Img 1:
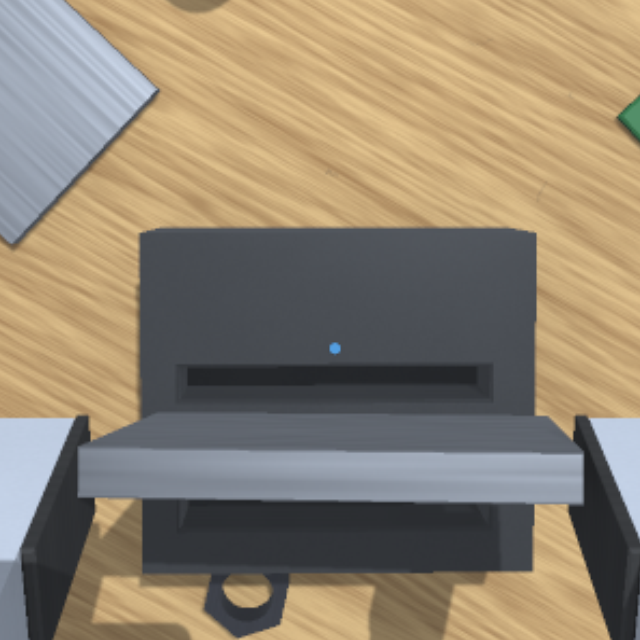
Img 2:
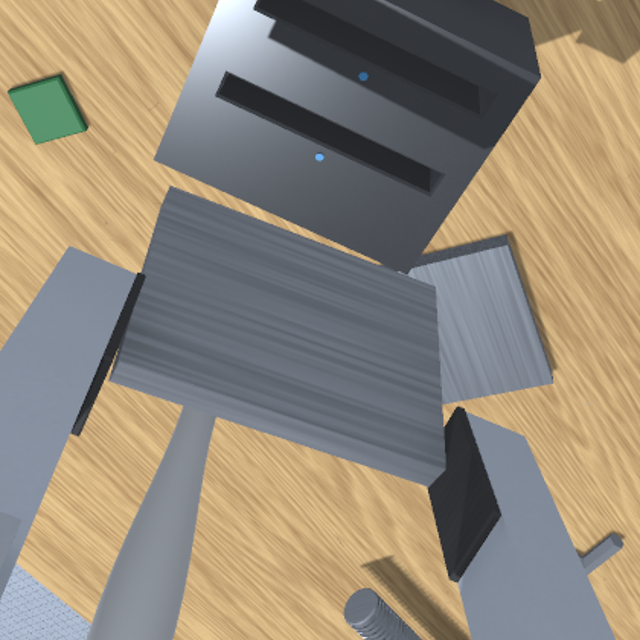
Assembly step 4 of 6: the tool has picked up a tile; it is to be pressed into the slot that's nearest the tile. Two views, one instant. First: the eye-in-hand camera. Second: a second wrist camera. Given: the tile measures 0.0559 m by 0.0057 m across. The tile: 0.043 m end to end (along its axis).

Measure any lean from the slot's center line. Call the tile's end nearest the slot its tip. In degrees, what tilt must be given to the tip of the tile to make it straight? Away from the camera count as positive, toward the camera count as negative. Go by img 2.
+6°
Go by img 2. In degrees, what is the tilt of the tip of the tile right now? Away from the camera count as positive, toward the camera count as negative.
-6°
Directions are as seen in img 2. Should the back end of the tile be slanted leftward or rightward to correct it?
It should be slanted leftward.
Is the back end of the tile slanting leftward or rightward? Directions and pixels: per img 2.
It slants rightward.
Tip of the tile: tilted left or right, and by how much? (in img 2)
Left by 4°
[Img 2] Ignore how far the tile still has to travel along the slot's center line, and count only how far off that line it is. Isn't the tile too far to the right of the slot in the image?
No
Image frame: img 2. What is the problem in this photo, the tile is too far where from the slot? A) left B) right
A
